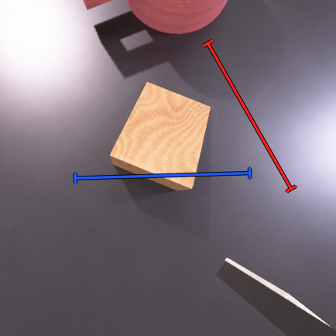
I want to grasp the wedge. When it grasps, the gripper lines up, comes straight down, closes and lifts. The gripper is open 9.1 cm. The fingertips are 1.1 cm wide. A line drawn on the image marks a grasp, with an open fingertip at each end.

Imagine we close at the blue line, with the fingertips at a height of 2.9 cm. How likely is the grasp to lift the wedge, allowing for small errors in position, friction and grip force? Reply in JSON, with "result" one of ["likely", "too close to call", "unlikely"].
{"result": "unlikely"}
